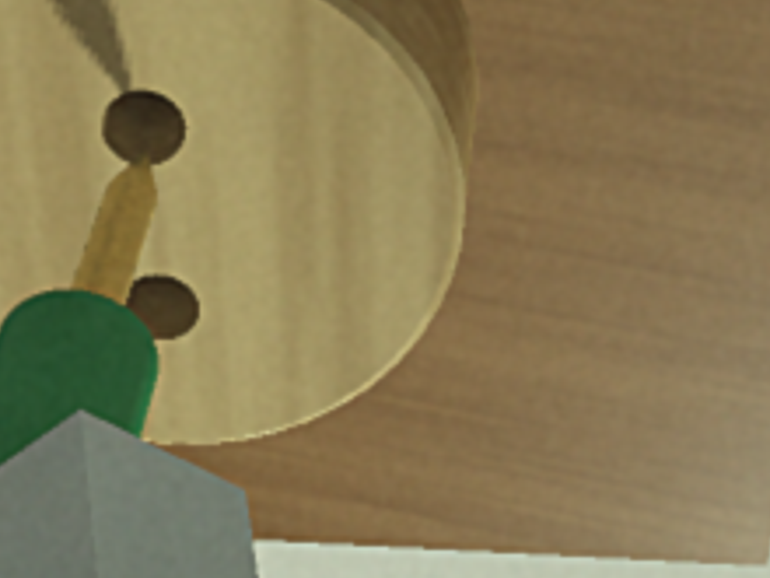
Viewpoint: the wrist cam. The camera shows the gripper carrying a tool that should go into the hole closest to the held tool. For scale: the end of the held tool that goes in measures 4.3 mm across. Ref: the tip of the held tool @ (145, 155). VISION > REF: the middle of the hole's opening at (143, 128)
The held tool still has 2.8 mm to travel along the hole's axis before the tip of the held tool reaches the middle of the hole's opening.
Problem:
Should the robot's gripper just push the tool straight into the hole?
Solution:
Yes. It's lined up and straight, so push it straight in.
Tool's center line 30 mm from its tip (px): (72, 369)
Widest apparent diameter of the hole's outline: 86 px
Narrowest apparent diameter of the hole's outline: 75 px
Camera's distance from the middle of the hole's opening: 16.5 cm
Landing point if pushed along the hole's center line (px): (151, 137)
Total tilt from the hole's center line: 0.0°
